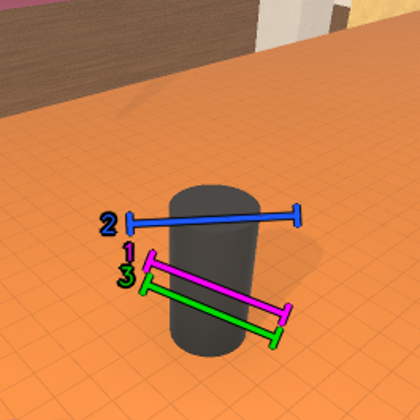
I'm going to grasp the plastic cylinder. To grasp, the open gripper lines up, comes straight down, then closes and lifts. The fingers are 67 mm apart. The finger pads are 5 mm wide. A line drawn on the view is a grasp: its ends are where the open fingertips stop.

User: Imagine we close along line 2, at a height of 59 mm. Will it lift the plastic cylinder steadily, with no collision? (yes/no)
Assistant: yes
